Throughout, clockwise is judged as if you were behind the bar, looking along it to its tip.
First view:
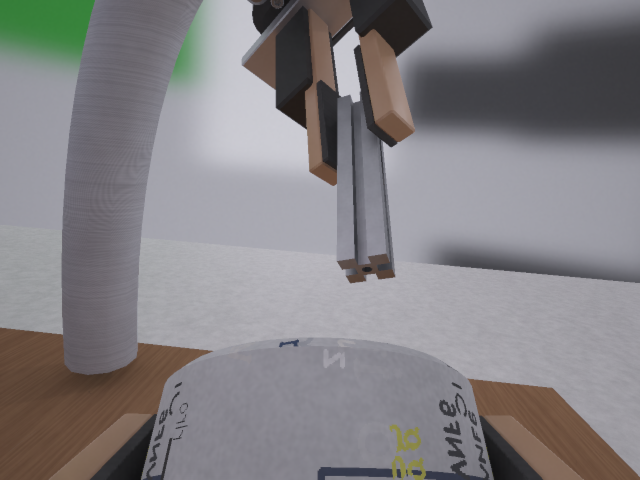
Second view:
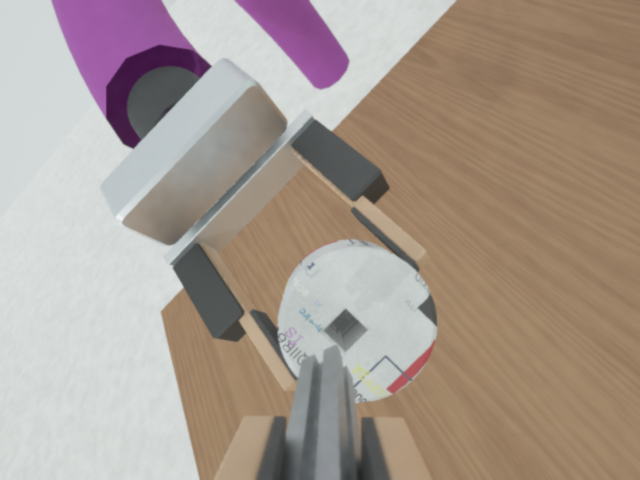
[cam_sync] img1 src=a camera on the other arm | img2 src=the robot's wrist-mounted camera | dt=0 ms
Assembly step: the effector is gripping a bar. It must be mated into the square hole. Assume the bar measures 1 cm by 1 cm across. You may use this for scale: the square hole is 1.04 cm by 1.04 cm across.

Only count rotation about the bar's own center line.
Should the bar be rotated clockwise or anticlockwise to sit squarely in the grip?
clockwise
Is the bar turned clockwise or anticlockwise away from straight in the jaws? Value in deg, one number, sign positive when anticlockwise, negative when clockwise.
+26
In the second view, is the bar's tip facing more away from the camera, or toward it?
away
